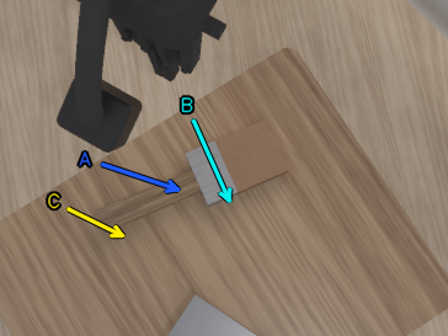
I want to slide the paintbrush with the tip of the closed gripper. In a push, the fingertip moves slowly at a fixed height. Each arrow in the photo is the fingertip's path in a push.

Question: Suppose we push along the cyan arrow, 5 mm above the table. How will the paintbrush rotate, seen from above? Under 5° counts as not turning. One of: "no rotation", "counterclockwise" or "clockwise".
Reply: clockwise

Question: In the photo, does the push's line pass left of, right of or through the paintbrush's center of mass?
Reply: Right of it

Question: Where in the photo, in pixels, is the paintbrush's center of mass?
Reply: (203, 177)

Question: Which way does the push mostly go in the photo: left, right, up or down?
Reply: down
